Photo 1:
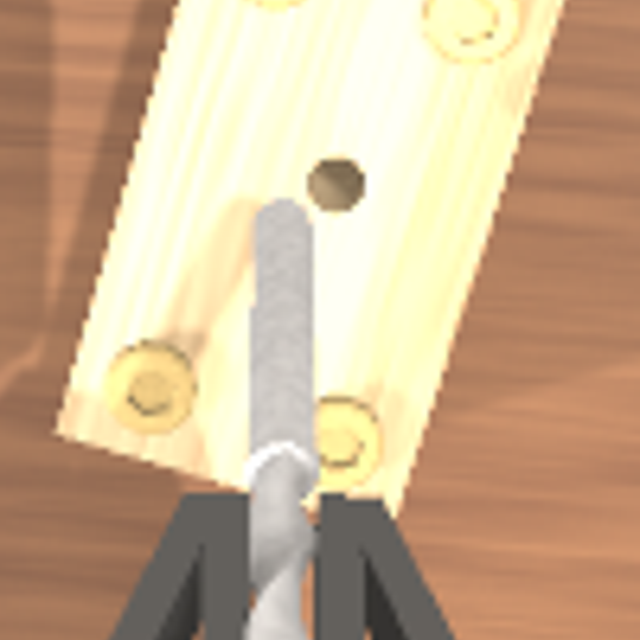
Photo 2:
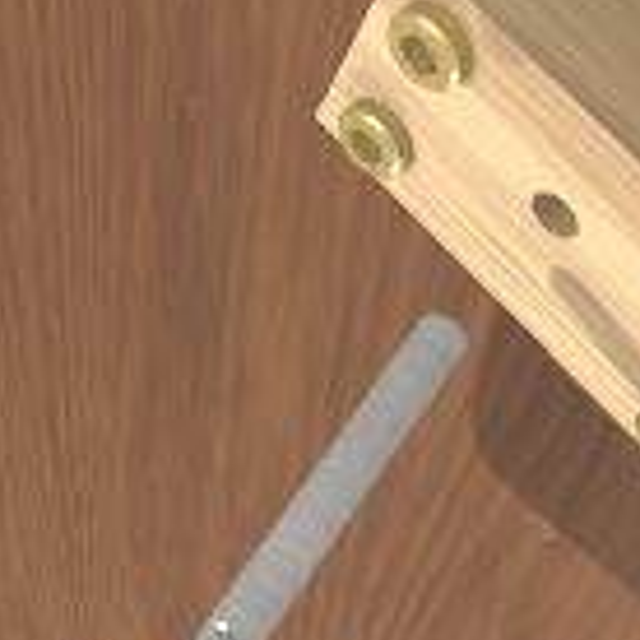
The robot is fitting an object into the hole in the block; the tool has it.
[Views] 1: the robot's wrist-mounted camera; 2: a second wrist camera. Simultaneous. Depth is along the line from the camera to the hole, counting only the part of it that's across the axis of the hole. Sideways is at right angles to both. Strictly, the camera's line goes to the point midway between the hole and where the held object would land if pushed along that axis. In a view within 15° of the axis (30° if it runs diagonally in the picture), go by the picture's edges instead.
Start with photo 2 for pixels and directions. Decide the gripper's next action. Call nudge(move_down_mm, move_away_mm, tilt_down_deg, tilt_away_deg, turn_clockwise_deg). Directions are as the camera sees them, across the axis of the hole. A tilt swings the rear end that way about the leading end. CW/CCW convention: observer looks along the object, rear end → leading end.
nudge(-1.0, -3.5, -12, 4, 0)
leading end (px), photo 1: (282, 221)
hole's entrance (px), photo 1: (336, 185)
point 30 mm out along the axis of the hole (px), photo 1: (351, 324)
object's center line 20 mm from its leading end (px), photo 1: (282, 394)
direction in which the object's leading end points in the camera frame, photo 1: [0.07, -0.39, 0.92]
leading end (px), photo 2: (447, 328)
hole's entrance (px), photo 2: (554, 215)
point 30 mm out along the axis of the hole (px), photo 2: (247, 483)
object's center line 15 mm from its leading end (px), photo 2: (334, 489)
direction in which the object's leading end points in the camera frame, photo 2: [0.59, -0.70, 0.40]
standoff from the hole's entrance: 10.2 mm
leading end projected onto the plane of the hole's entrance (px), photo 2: (543, 244)
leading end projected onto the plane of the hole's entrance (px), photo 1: (282, 181)
